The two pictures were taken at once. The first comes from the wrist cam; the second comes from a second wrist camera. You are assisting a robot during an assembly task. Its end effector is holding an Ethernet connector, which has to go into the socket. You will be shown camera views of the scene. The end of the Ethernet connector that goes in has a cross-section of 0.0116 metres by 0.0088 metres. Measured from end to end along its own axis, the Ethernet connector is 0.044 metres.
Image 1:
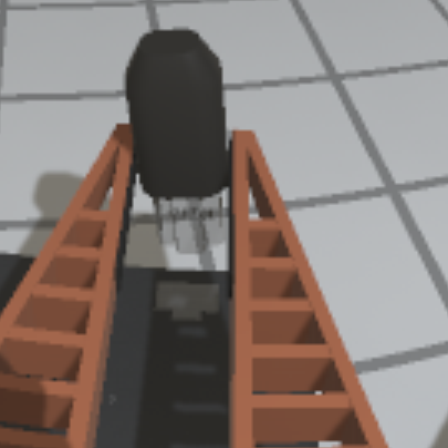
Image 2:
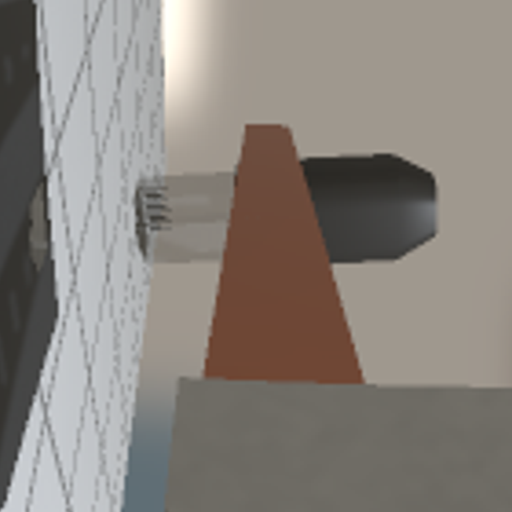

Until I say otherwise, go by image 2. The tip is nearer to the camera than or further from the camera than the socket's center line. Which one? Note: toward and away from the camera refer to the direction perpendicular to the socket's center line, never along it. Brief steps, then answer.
Image 2: tip at (141, 221), socket at (39, 228)
Image 1: tip at (192, 233), socket at (187, 296)
Let g be the gap along the axis, d the offset away from image 2's camera, and s the offset downward in image 2
s ≈ -1.9 mm
In image 2 it looks 15.4 mm out along the axis: 0.97 g + 0.22 d = 15.4
In image 1 it looks 0.2 mm across the axis (right is positive): 0.54 d + 0.84 s = 0.2
Solving: g = 15.1 mm, d = 3.3 mm
=> further
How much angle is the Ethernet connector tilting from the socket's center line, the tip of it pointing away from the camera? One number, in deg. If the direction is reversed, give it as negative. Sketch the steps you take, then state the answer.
If it were straight, the Ethernet connector would be seen about 84° from end-on
It's seen about 80° from end-on
Its back end leans 84 - 80 = 4° nearer to the camera, so its tip points further from the camera
=> +4
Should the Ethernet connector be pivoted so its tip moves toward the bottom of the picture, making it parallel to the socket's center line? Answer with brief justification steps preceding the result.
Tip at (141, 221)
30 mm back along its center line: (338, 210)
If it were straight, that would be at (337, 230)
The difference has a component of 20.0 px toward the top of the picture
At about 6.59 px/mm, that's 20.0 / 6.59 = 3.0 mm
Its back end leans asin(3.0 / 30) = 6° that way, so its tip points toward the bottom of the picture
=> no
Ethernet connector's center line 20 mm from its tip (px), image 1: (182, 157)
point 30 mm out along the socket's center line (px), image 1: (193, 192)
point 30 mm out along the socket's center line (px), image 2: (238, 238)
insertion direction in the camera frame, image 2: [-1.00, -0.05, -0.02]
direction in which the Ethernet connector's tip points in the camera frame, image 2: [-1.00, 0.06, 0.04]
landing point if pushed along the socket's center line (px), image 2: (44, 216)
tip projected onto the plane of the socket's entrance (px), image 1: (189, 282)
